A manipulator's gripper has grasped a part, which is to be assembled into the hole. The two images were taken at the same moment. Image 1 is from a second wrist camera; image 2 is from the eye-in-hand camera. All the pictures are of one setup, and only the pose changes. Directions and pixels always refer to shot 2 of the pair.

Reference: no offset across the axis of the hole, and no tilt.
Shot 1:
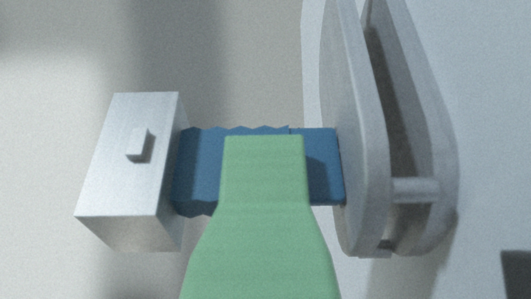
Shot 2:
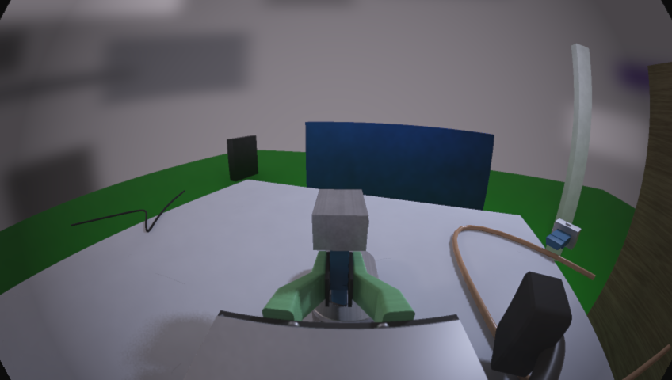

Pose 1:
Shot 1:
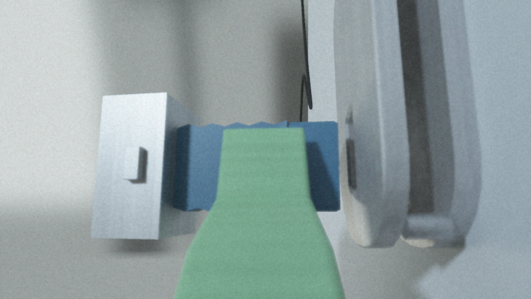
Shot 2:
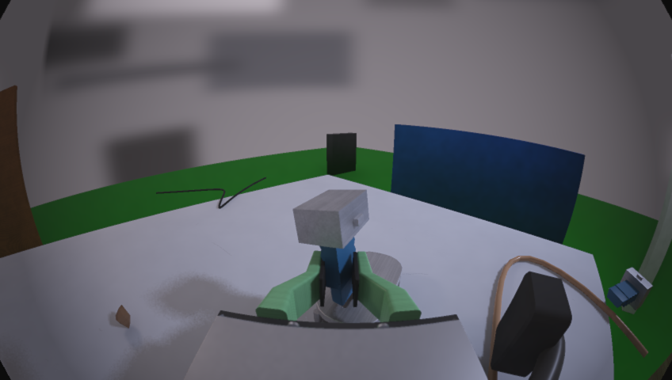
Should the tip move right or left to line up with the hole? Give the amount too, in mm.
Right, 2 mm
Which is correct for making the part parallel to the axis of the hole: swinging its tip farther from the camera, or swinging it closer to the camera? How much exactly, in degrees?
Farther, 4 degrees
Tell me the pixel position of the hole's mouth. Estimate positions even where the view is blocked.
[347, 293]
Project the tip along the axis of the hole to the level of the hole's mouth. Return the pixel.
[344, 297]
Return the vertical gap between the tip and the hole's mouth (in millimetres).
3 mm

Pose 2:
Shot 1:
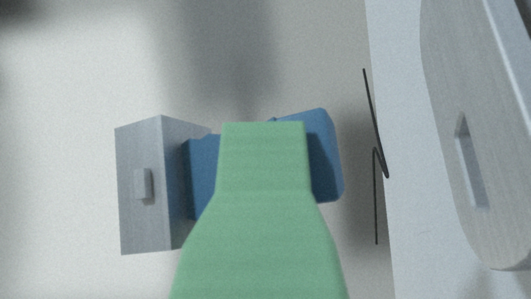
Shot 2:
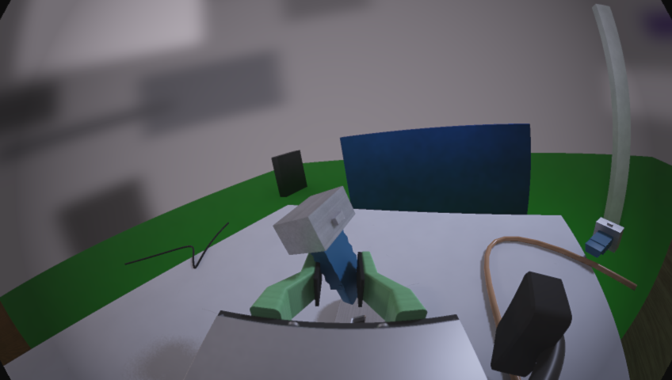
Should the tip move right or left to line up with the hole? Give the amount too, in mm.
Left, 3 mm
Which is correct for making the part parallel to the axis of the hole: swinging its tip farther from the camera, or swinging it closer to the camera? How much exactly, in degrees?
Farther, 4 degrees
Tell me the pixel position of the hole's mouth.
[357, 327]
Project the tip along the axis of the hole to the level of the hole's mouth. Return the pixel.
[360, 322]
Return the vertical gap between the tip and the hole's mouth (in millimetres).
30 mm

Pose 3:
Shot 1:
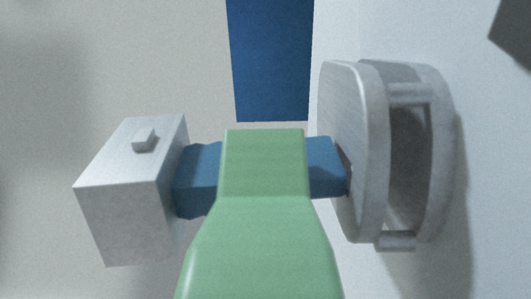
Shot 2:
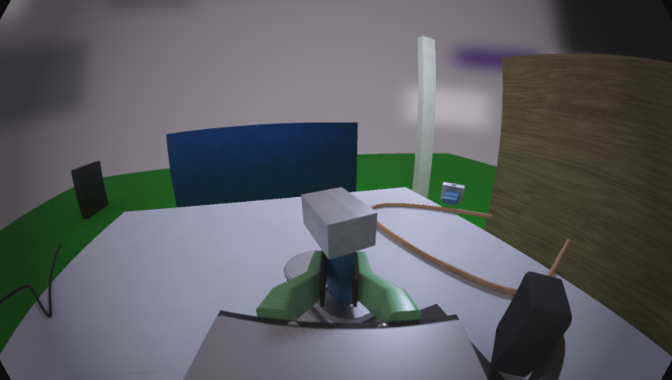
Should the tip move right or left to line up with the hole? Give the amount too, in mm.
Right, 2 mm
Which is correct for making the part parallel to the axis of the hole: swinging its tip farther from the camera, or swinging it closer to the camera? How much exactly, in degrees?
Closer, 4 degrees
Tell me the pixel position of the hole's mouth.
[340, 294]
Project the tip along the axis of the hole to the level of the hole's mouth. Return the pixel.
[337, 292]
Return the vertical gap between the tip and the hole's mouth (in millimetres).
1 mm

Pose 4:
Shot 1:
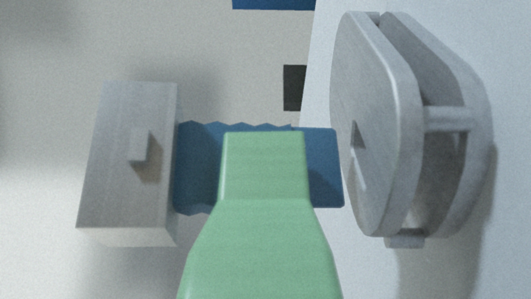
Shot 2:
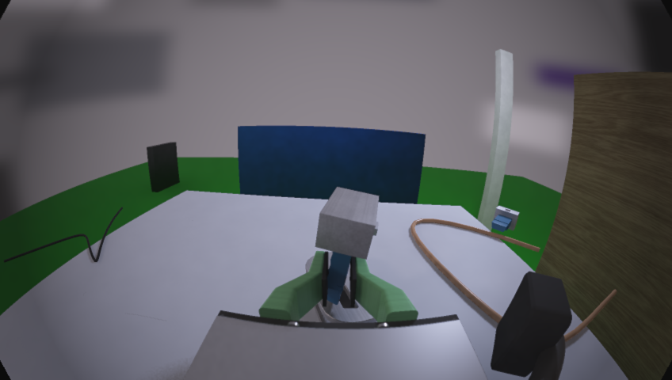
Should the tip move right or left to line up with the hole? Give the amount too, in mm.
Right, 6 mm
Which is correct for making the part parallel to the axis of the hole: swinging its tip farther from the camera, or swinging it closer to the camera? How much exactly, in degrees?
Closer, 4 degrees
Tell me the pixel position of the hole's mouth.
[344, 296]
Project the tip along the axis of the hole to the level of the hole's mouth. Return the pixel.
[334, 297]
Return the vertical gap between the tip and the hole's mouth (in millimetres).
5 mm
